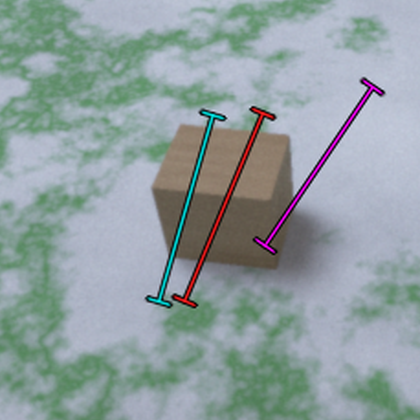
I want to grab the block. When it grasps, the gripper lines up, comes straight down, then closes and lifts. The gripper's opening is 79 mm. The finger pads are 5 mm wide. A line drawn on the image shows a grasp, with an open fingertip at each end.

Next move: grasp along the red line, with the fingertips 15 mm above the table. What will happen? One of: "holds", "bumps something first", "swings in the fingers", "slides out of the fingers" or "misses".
holds
